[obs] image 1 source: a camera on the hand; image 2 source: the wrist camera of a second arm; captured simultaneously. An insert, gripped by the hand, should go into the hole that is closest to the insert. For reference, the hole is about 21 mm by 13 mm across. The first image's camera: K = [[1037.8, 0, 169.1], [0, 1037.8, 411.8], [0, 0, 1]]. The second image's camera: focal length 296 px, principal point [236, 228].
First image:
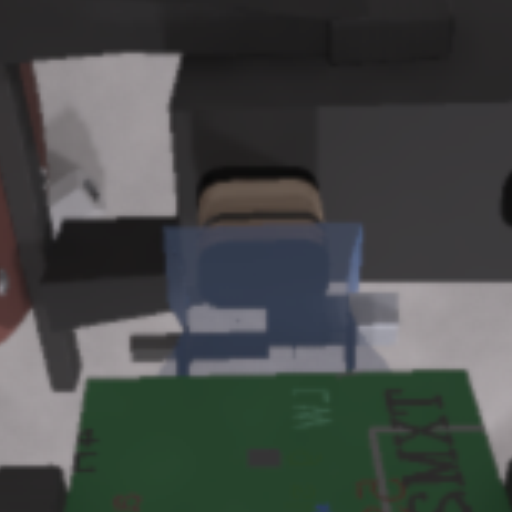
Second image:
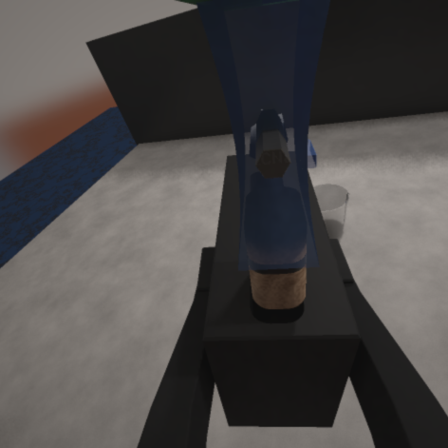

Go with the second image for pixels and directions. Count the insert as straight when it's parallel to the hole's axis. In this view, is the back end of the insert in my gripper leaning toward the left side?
Yes
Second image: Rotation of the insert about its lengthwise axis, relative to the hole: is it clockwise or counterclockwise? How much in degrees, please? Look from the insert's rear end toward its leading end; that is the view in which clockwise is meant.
clockwise, 1°
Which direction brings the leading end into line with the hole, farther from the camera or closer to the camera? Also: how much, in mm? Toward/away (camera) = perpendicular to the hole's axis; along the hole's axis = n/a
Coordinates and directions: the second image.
0 mm
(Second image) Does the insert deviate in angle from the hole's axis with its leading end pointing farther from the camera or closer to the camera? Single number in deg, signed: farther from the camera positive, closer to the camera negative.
-4
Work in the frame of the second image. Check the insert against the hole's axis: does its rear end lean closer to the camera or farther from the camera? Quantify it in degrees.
farther, 4°
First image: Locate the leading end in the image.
[259, 212]
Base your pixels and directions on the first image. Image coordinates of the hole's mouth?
[257, 200]
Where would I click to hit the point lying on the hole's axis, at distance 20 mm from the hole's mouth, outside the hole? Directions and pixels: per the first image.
[251, 264]
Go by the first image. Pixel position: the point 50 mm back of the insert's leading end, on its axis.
[271, 394]
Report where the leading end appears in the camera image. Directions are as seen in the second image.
[277, 278]
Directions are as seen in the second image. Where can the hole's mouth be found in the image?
[275, 287]
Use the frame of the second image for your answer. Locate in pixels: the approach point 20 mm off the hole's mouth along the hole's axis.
[274, 226]
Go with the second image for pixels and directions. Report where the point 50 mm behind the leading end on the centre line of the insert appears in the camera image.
[264, 46]
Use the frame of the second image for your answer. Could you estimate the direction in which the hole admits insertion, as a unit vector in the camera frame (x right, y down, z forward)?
[0.09, 0.77, 0.63]
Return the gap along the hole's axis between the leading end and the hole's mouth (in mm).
3 mm
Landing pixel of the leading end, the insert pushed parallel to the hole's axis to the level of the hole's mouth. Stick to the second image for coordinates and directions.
[277, 286]
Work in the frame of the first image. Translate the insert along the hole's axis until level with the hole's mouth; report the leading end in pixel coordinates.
[259, 203]
